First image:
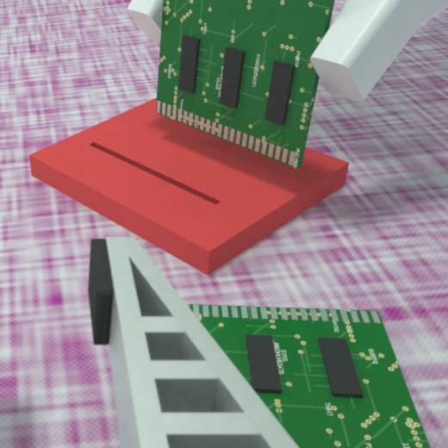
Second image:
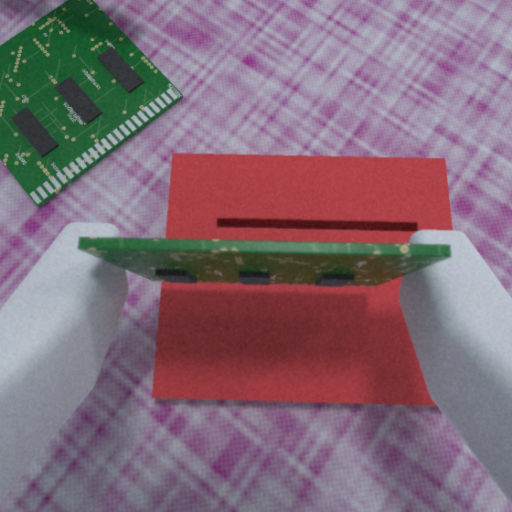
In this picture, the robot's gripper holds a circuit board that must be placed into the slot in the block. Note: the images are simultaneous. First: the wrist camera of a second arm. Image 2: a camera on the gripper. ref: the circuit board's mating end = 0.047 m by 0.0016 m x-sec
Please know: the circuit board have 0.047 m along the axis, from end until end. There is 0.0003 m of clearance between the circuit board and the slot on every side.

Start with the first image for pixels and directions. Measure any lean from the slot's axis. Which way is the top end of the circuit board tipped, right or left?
It's tipped right.
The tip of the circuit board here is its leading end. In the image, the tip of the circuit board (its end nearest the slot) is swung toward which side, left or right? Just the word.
left
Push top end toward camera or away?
toward
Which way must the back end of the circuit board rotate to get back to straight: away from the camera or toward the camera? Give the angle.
Toward the camera, 3°
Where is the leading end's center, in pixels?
[222, 137]
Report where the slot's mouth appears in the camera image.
[149, 170]
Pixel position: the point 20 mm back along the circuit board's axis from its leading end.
[231, 65]
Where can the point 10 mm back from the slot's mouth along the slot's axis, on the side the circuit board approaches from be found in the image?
[150, 137]
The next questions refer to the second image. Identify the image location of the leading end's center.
[264, 280]
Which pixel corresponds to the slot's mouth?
[316, 224]
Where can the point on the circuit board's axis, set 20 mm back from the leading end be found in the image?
[263, 269]
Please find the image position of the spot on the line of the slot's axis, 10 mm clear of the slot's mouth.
[321, 212]
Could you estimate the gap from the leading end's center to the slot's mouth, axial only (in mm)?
8.6
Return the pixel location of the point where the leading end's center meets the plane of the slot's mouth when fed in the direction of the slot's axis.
[263, 286]
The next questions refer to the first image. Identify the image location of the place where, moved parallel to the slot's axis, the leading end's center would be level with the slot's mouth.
[220, 165]
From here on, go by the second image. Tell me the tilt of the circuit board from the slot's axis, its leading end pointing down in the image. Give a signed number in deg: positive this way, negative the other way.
-4
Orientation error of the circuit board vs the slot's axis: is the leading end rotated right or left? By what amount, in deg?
0°
